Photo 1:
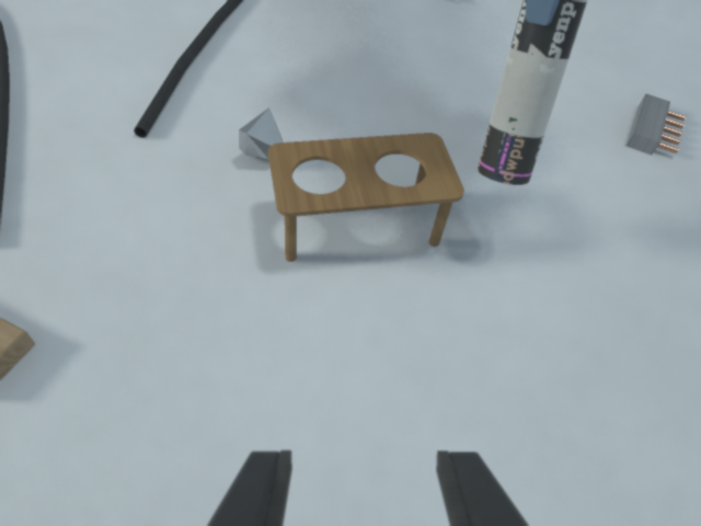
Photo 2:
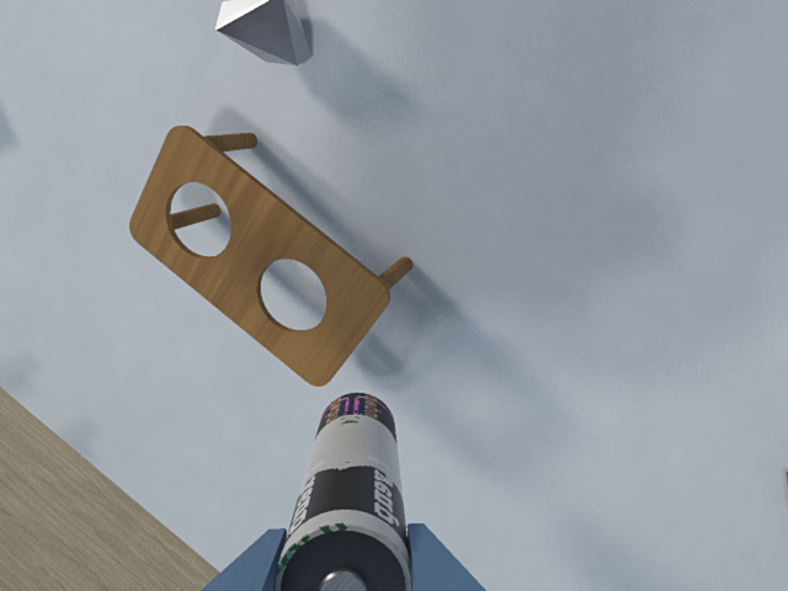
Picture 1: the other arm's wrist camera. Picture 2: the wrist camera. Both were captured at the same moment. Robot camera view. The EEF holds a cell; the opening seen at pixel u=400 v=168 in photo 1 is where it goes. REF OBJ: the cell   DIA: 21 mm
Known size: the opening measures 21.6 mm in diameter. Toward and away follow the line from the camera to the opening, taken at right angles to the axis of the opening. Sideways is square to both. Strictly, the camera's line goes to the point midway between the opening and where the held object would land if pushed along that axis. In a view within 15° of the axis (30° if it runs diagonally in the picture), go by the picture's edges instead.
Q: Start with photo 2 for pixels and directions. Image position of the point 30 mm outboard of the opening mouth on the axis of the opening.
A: (228, 336)

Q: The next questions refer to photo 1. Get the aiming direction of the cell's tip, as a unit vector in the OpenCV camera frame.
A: [-0.15, 0.86, 0.48]

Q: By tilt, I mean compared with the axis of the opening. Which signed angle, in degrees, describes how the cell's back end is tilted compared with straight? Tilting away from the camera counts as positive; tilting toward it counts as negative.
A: +23.3°

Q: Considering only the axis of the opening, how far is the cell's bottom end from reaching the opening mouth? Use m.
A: 0.0066 m

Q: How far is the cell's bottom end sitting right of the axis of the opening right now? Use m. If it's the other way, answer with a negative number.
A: 0.0403

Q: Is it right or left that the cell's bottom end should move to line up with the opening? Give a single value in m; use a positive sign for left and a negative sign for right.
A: 0.0403

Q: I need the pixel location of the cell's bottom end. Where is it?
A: (503, 175)

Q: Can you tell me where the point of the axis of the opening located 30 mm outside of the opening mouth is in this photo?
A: (412, 108)

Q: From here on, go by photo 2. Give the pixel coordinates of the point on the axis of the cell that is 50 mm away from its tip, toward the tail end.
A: (349, 521)

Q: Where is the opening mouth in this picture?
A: (290, 296)

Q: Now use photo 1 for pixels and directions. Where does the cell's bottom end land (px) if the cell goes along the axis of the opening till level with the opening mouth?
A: (498, 187)

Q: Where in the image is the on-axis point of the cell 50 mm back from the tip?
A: (542, 44)

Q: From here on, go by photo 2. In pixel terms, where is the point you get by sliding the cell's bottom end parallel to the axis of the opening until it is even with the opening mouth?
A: (365, 416)

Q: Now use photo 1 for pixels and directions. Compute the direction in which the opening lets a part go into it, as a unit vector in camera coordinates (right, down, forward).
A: [-0.08, 0.61, 0.79]

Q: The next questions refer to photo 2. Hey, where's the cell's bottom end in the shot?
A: (357, 428)

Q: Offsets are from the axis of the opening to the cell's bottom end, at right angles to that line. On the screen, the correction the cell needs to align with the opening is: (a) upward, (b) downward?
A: (a) upward
